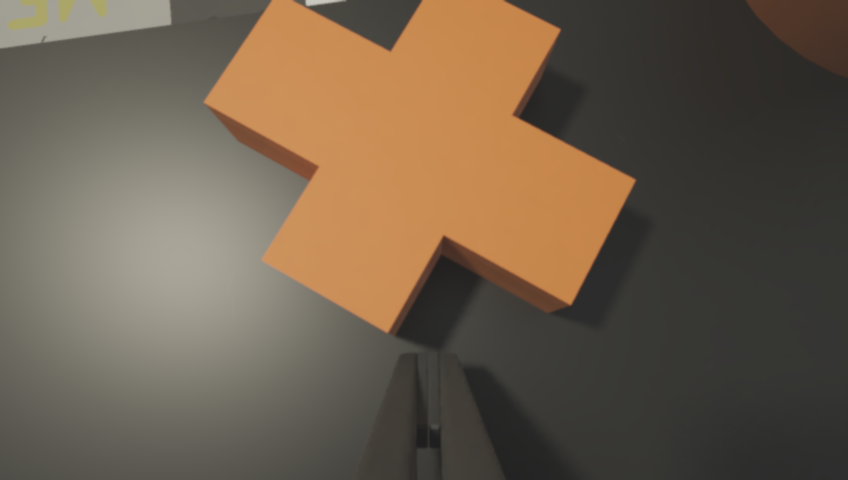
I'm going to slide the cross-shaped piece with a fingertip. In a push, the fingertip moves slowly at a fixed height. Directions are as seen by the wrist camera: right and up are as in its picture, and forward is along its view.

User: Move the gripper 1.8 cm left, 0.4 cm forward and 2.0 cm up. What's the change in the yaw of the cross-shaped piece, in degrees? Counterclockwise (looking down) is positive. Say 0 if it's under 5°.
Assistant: -22

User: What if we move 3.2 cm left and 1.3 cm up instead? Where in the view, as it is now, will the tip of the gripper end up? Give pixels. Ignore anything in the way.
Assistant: (268, 298)

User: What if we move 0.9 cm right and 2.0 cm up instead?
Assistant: (474, 259)
